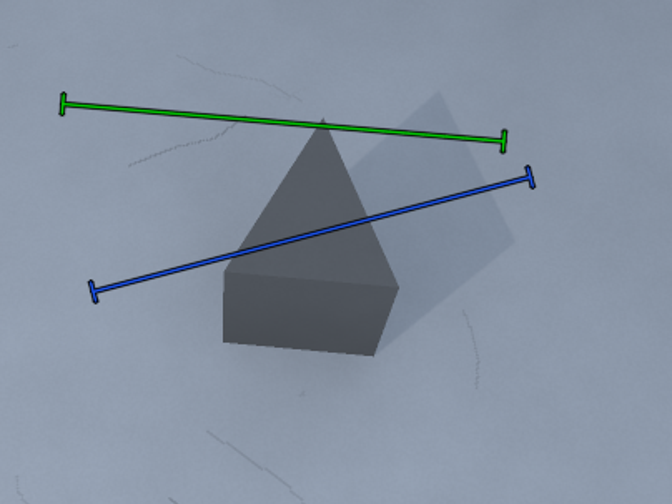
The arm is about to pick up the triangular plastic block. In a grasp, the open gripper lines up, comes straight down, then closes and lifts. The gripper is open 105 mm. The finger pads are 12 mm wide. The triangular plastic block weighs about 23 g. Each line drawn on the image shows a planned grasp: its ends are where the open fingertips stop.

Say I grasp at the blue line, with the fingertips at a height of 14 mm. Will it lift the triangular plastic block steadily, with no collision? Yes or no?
Yes
